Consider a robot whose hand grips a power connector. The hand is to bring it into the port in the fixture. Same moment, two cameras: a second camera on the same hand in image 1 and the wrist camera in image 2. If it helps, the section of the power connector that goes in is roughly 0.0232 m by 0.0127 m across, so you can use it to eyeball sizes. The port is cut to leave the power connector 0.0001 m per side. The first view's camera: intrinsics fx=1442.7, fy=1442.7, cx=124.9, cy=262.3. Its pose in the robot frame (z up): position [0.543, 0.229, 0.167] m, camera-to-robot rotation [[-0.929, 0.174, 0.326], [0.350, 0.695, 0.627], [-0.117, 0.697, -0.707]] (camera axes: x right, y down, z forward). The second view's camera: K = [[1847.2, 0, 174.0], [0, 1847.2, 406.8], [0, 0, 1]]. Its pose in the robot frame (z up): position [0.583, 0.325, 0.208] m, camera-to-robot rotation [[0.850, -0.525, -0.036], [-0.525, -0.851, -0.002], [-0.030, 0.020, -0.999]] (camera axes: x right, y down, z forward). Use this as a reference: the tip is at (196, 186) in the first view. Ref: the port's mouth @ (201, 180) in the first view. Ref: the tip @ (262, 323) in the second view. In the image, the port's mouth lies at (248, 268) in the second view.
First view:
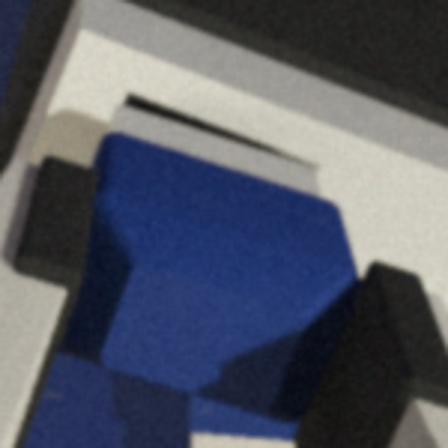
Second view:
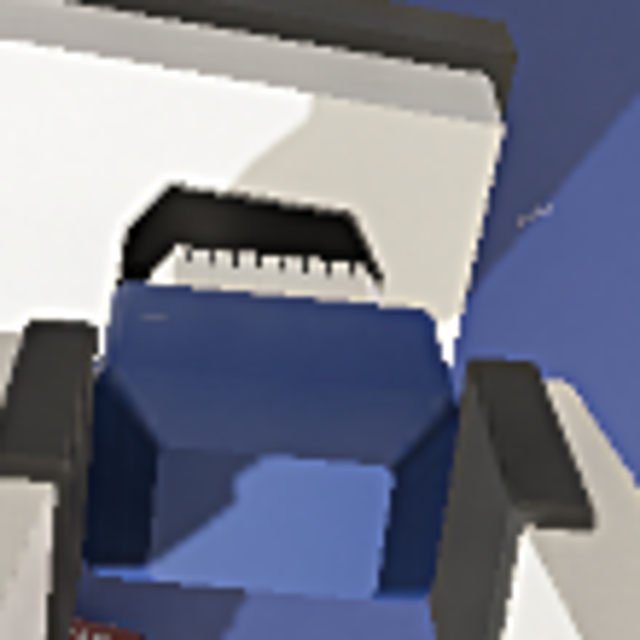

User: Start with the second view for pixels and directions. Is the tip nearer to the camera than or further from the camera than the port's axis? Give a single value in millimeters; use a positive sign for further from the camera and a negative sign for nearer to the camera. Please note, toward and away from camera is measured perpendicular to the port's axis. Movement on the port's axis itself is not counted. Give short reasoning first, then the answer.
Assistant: The second view: tip at (262, 323), port at (248, 268)
The first view: tip at (196, 186), port at (201, 180)
Let g be the gap along the axis, d the offset away from the second view's camera, and s the offset to the right in the second view
s ≈ 2.0 mm
In the second view it looks 4.5 mm out along the axis: 0.32 g + 0.95 d - 0.02 s = 4.5
In the first view it looks 0.5 mm out along the axis: 0.37 g - 0.78 d - 0.5 s = 0.5
Solving: g = 8.3 mm, d = 2.0 mm
Answer: 2.0
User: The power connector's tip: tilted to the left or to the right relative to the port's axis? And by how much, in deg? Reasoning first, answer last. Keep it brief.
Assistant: Tip at (262, 323)
30 mm back along its center line: (266, 466)
If it were straight, that would be at (242, 462)
The difference has a component of 24.8 px to the right
At about 13.66 px/mm, that's 24.8 / 13.66 = 1.8 mm
Its back end leans asin(1.8 / 30) = 3° that way, so its tip points to the left
Answer: 3° left
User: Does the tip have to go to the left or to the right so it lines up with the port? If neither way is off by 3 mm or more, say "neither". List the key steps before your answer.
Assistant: Tip at (262, 323), port at (248, 268)
Gap along the axis ≈ 8.4 mm
Pushed straight in, it lands at (266, 292)
Its miss has a component of 22.1 px to the right
Scale that way ≈ 10.85 px/mm
Offset = 22.1 / 10.85 = 2.0 mm
Answer: neither
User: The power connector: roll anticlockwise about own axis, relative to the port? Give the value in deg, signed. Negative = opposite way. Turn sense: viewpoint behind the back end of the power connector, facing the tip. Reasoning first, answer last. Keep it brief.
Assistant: Across its tip, its midline runs from (131, 311) to (393, 335)
Matched to the port, that would run from (132, 303) to (391, 343)
So it's rolled about 4° anticlockwise
Answer: 4
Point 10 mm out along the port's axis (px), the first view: (207, 212)
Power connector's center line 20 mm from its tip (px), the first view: (199, 255)
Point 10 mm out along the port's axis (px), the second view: (241, 304)
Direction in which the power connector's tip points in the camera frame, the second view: [0.03, -0.39, 0.92]
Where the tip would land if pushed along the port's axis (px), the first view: (191, 160)
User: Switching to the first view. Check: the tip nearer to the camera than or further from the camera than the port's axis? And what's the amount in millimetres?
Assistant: 2.8 mm nearer
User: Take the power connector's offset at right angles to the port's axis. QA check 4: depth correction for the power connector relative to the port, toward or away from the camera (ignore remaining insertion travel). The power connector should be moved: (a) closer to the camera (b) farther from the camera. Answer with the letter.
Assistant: b
